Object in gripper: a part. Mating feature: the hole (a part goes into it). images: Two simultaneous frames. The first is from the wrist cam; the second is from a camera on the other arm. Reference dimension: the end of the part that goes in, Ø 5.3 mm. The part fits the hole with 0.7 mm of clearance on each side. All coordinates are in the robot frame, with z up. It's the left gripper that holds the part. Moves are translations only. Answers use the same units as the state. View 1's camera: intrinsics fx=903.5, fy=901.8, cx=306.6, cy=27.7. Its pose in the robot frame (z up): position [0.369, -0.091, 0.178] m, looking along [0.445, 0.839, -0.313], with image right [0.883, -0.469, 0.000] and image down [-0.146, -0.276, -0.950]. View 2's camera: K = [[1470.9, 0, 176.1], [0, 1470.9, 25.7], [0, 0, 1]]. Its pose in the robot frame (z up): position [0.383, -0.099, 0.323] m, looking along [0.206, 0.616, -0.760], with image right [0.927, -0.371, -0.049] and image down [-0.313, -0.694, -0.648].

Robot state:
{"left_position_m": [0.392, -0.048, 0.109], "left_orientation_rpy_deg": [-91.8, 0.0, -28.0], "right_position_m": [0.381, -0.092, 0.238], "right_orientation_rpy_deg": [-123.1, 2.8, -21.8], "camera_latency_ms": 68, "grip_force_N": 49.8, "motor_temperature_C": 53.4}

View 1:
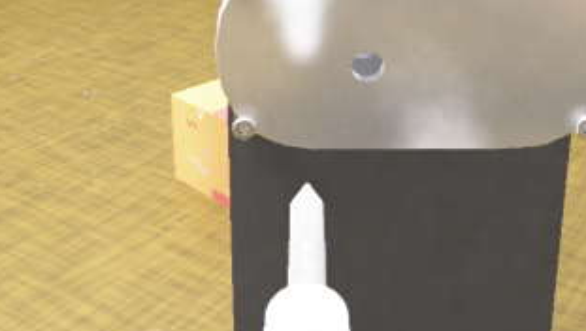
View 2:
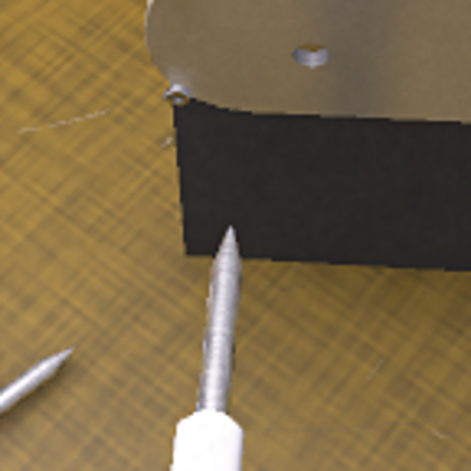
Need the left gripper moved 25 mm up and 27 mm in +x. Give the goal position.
[0.419, -0.048, 0.134]

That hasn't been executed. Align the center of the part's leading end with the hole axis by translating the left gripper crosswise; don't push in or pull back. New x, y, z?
[0.403, -0.054, 0.118]
